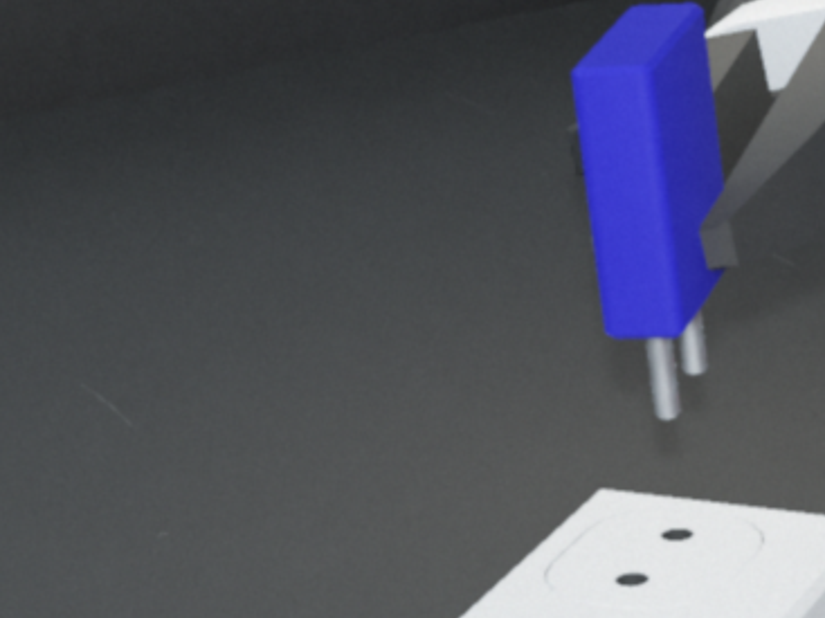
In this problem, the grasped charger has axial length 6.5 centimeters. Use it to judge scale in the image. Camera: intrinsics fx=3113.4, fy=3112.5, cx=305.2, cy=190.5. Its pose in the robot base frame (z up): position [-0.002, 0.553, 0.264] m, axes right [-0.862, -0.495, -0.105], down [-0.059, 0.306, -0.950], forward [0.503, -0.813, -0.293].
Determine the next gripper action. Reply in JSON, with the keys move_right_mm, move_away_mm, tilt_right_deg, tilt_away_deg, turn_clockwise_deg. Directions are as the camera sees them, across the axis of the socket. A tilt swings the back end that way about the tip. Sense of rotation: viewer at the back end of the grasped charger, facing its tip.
{"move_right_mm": -6.8, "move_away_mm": -15.2, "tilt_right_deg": 3, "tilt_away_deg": 1, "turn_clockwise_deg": 9}
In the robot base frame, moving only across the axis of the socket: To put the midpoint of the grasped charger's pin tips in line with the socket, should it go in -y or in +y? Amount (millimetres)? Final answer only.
+y, 16.7 mm
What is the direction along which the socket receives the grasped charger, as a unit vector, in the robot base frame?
[0.00, 0.00, -1.00]
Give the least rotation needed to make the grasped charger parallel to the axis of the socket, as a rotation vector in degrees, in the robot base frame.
[2, -2, 0]
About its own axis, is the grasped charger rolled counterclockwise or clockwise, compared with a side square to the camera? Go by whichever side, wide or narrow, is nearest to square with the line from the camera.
clockwise
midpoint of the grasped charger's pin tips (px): [682, 392]
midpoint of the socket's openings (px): [654, 556]
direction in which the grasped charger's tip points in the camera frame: [0.15, 0.94, 0.30]
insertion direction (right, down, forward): [0.11, 0.95, 0.29]
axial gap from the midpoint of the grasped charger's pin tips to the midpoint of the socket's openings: 23.5 mm
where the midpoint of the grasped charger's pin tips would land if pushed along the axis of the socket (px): [691, 518]
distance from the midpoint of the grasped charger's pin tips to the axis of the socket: 16.7 mm
